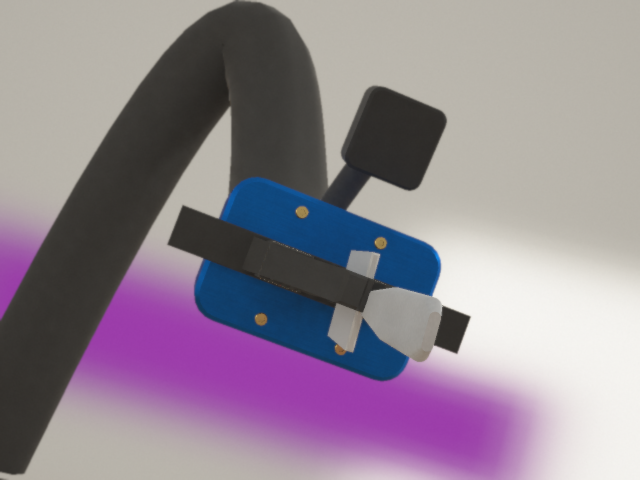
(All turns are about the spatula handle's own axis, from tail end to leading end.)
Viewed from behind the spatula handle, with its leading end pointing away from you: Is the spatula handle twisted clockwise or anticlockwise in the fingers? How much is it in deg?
5° clockwise

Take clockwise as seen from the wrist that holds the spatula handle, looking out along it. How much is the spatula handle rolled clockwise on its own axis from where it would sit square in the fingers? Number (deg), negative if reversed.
+5
